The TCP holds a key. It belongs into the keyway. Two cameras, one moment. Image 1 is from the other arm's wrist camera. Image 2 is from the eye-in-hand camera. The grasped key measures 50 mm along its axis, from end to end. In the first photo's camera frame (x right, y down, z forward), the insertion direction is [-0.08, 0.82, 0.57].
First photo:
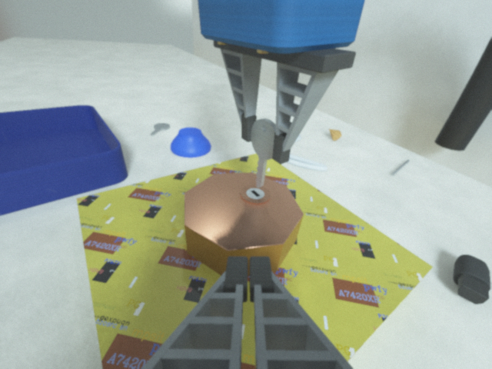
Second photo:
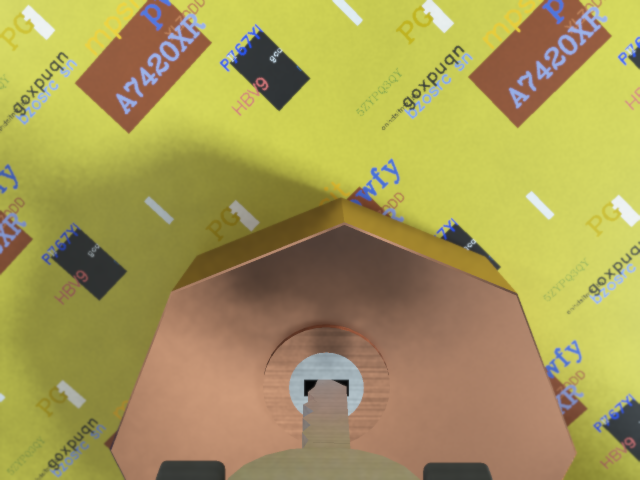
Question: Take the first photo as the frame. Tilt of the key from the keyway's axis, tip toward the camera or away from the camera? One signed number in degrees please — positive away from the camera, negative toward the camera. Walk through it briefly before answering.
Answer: Tip at [258, 186]
30 mm back along its center line: [263, 149]
If it were straight, that would be at [263, 149]
The difference has a component of 0.0 px away from the camera
At about 0.66 px/mm, that's 0.0 / 0.66 = 0.0 mm
Its back end leans asin(0.0 / 30) = 0° that way
Final answer: 0
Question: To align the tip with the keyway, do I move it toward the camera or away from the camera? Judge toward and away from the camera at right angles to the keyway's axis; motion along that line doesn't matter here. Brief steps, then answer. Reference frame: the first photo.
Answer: The first photo: tip at [258, 186], keyway at [255, 193]
The second photo: tip at [324, 386], keyway at [326, 387]
Let g be the gap along the axis, d the offset away from the first photo's camera, and s the offset to the right in the first photo
s ≈ 1.6 mm
In the first photo it looks 5.1 mm out along the axis: 0.8 g + 0.59 d = 5.1
In the second photo it looks -0.3 mm out along the axis: 0.4 g - 0.61 d - 0.68 s = -0.3
Solving: g = 4.9 mm, d = 1.9 mm
Final answer: Toward
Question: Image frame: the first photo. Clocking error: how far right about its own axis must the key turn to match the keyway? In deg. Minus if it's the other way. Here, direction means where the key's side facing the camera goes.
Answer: 0
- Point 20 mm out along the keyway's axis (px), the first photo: [258, 170]
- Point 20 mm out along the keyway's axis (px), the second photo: [326, 442]
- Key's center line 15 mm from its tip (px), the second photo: [324, 427]
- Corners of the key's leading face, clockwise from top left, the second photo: [317, 379], [330, 379], [330, 393], [317, 392]
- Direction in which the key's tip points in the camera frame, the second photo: [0.01, -0.20, 0.98]
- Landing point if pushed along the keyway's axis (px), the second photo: [324, 374]
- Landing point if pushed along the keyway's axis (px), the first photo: [257, 192]
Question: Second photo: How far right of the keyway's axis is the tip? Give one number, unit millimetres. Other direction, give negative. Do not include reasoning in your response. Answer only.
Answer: -0.4
